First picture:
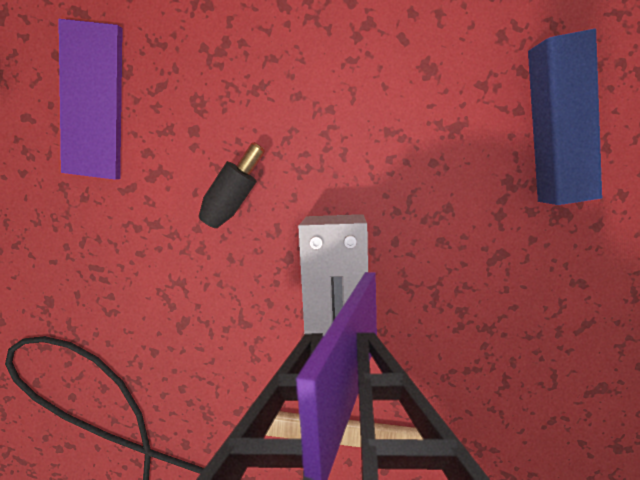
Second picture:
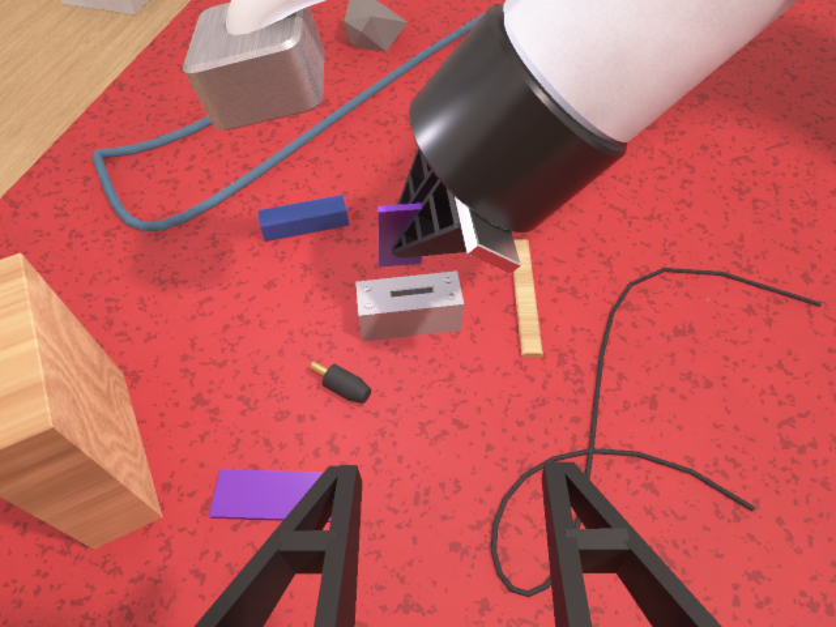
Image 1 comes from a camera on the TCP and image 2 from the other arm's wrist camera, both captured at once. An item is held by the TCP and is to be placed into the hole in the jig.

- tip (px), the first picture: (371, 306)
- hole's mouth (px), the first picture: (337, 309)
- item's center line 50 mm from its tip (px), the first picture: (315, 427)
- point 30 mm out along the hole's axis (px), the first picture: (335, 355)
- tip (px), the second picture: (399, 263)
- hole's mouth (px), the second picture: (412, 291)
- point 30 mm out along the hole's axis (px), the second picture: (410, 251)
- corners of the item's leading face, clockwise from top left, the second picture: (378, 262), (420, 258), (420, 264), (378, 267)
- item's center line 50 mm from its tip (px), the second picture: (403, 210)
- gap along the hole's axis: 1.09 cm
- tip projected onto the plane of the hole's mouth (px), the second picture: (400, 276)
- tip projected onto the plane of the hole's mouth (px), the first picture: (368, 294)
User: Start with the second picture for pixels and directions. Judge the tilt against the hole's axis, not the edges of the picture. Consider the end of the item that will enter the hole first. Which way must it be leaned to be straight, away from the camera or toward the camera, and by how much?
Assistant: Toward the camera, 14°
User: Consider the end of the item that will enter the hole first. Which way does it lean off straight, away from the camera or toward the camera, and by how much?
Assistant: Away from the camera, 14°
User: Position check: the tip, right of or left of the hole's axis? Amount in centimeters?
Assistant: left, 0.56 cm
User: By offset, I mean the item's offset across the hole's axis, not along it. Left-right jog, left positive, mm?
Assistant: -5.6 mm
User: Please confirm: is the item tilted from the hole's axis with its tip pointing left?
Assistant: yes
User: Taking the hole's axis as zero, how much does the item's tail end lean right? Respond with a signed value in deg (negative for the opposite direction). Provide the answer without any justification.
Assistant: 4
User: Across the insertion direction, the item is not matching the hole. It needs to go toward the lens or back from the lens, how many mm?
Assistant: Toward the lens, 9.7 mm.
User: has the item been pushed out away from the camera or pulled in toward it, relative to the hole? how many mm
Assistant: pushed out away from the camera, 9.7 mm
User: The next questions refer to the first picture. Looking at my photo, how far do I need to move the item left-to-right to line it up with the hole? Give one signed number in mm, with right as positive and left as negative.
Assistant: -10.2 mm
